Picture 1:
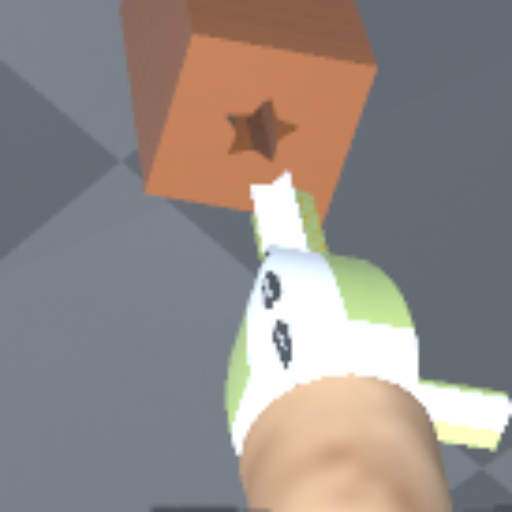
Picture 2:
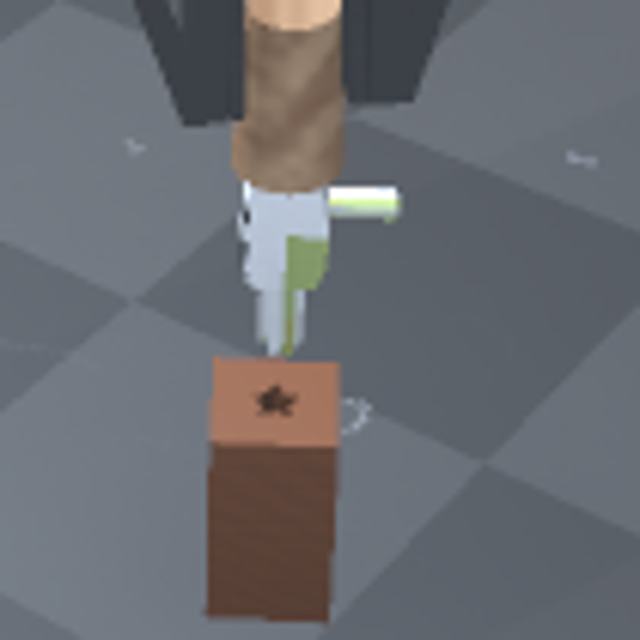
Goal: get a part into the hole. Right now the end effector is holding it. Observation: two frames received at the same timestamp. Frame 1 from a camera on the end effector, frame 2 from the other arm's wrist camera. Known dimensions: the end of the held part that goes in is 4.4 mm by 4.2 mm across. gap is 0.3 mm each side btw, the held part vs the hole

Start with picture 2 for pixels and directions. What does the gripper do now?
It's lined up and straight, so slide it straight in.
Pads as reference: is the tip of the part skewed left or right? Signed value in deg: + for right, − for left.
-1
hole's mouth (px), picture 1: x=259, y=131
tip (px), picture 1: x=278, y=197
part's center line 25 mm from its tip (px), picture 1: x=341, y=470
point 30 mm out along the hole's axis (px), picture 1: x=329, y=435
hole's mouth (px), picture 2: x=275, y=401
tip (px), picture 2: x=280, y=344
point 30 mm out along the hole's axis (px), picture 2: x=284, y=172
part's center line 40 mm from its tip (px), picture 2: x=292, y=22
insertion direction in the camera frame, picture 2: [0.03, 0.82, 0.57]
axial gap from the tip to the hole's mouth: 8 mm
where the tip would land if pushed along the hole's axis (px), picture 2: x=278, y=401
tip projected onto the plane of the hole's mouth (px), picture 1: x=262, y=130
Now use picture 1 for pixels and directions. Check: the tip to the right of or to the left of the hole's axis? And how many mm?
0 mm
